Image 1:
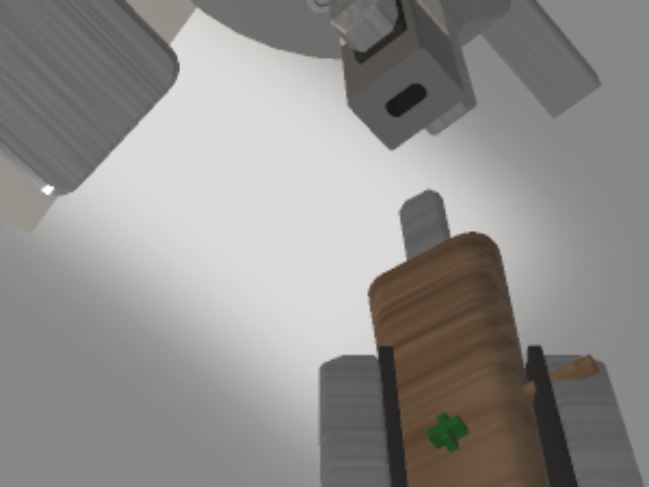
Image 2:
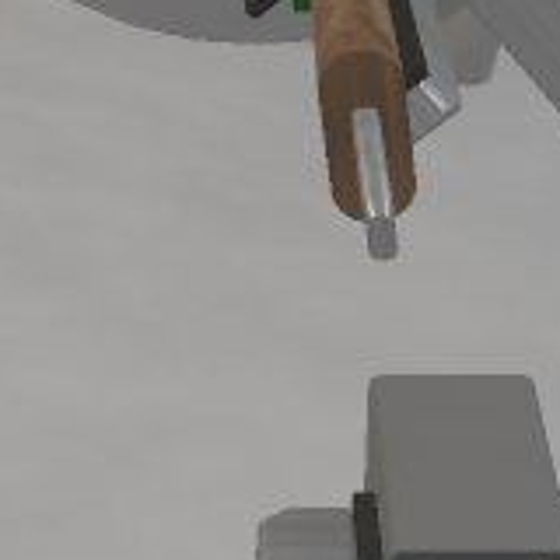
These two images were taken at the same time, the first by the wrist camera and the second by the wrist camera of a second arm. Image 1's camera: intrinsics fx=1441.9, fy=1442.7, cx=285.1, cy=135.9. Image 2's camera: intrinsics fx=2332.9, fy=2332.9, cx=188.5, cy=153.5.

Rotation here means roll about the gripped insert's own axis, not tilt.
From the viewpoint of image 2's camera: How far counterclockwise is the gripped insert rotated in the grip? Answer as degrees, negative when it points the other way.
-32
